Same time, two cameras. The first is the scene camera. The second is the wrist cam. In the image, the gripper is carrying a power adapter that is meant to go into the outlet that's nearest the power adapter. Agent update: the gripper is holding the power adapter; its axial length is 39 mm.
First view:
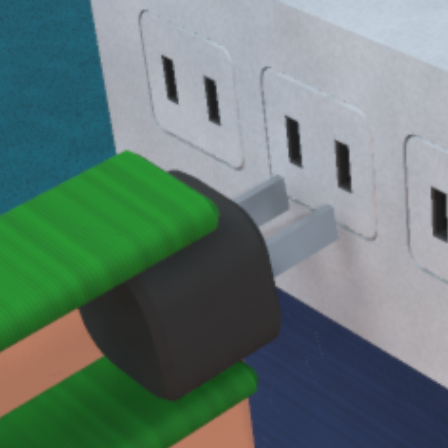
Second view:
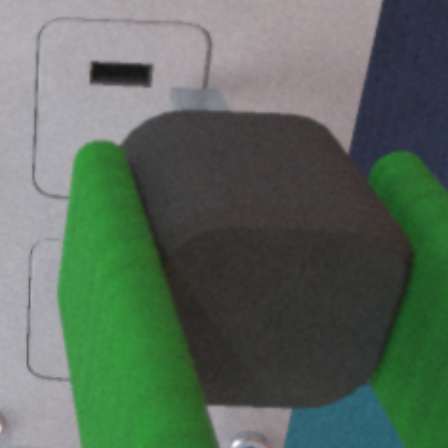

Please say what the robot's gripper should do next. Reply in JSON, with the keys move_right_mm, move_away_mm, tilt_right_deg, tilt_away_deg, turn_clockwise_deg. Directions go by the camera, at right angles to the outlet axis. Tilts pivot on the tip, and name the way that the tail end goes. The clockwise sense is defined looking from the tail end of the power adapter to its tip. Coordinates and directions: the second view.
{"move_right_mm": -8.7, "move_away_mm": -2.9, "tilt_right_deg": -8, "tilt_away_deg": -1, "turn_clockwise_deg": -3}

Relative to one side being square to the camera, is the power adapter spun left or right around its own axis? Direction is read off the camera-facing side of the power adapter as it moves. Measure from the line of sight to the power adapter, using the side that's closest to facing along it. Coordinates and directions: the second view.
Right

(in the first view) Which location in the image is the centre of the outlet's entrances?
[318, 154]

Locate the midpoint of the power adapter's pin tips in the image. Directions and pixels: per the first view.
[309, 205]

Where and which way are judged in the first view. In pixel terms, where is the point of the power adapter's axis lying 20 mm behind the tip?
[212, 262]

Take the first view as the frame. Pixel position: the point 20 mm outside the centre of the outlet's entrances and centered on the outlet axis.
[215, 194]

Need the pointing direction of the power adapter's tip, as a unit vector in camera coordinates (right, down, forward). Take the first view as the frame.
[0.71, -0.53, 0.47]

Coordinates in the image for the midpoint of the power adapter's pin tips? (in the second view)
[185, 133]

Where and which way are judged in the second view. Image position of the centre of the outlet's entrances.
[117, 116]

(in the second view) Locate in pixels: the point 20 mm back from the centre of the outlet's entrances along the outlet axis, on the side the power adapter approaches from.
[120, 194]

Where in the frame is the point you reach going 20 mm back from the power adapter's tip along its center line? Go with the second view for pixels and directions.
[222, 217]

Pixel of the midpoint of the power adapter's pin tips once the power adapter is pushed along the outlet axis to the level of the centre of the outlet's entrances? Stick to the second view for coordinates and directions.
[184, 128]

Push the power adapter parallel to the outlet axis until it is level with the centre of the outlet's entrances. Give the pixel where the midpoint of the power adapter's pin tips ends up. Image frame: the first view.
[317, 202]
